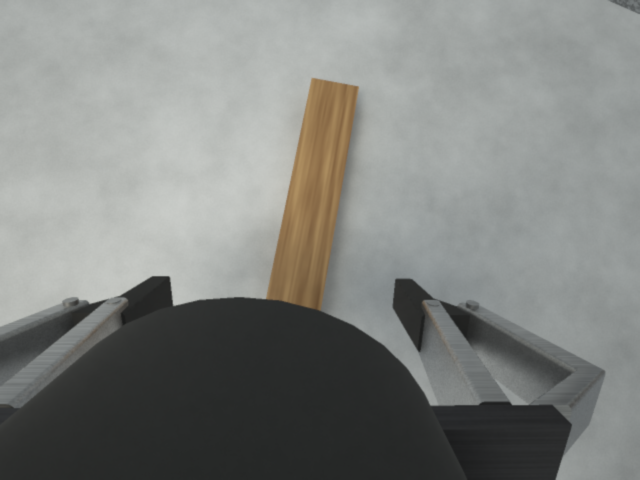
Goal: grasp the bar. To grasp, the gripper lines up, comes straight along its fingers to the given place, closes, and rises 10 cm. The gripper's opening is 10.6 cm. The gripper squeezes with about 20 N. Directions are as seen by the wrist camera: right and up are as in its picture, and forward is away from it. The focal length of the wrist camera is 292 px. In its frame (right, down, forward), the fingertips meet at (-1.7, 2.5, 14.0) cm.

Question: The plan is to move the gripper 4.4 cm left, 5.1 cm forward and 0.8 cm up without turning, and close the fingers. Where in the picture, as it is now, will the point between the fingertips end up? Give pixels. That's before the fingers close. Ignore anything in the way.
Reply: (227, 265)

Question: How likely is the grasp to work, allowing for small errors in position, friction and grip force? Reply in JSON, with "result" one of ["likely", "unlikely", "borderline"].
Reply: {"result": "unlikely"}
